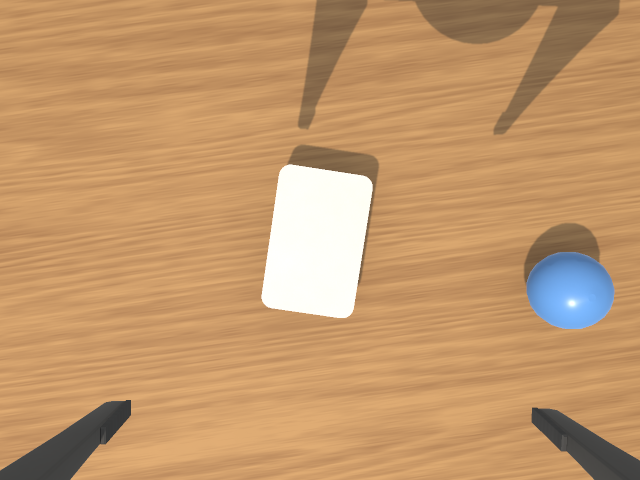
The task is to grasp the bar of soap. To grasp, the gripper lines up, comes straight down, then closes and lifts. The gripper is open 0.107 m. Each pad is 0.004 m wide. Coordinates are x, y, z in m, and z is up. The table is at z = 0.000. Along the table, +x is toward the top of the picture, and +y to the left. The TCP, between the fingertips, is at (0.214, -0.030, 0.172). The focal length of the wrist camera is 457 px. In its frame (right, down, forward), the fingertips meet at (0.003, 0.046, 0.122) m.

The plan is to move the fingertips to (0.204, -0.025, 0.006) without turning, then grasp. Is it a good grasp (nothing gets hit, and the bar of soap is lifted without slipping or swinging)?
No

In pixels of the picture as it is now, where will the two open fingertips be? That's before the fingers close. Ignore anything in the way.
(228, 307) and (398, 311)
